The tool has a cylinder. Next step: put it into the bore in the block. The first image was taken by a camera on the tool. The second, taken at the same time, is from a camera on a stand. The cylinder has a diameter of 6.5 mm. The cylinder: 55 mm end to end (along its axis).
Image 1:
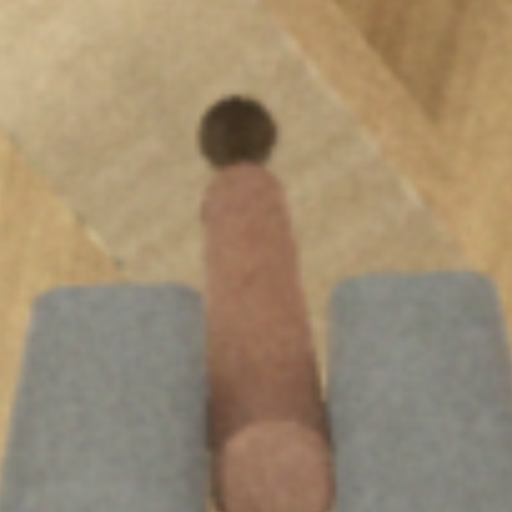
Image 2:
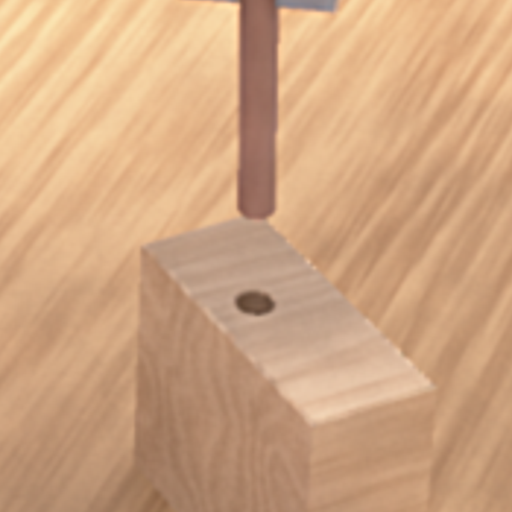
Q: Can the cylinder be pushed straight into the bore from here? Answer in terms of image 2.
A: No. Tilt the cylinder's tail end 2 deg to the far side, pivoting on its tip. Shift the cylinder 0.7 mm right. Then push it straight in.
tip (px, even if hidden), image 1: (244, 203)
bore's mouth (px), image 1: (236, 136)
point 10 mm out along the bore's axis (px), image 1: (236, 169)
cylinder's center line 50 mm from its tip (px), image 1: (271, 450)
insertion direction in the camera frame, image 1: [-0.10, -0.14, 0.99]
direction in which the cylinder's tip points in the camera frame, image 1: [-0.13, -0.10, 0.99]
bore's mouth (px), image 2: (255, 302)
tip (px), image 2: (256, 211)
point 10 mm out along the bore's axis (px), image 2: (258, 255)
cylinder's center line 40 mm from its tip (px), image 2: (259, 15)
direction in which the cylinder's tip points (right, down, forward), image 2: [0.07, 0.86, 0.51]
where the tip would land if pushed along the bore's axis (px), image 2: (251, 302)
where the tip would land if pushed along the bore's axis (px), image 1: (244, 135)
